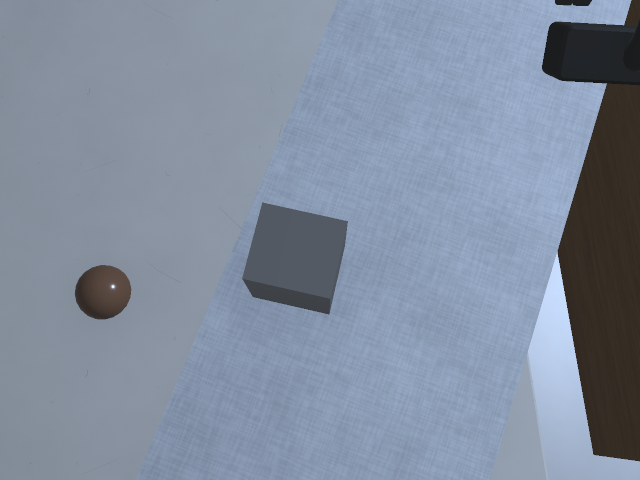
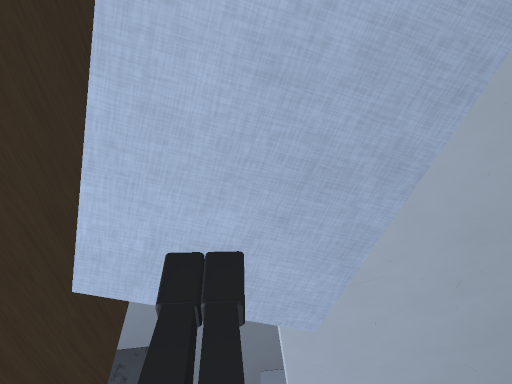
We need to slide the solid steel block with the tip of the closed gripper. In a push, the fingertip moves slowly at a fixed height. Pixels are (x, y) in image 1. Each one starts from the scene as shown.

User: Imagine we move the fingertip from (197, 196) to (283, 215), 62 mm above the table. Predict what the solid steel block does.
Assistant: It slides, and turns clockwise by about 25° (seen from above).

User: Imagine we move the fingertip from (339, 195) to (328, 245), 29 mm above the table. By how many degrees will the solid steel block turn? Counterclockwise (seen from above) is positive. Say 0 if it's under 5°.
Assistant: -11

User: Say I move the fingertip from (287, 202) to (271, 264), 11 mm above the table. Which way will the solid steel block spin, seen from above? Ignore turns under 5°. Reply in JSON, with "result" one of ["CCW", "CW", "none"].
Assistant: {"result": "CCW"}

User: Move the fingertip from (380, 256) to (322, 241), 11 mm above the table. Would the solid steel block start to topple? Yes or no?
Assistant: No

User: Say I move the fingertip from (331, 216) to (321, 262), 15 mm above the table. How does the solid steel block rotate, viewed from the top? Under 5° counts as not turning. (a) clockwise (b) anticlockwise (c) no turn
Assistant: a

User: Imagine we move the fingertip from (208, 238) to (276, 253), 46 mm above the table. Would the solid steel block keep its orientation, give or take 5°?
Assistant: Yes
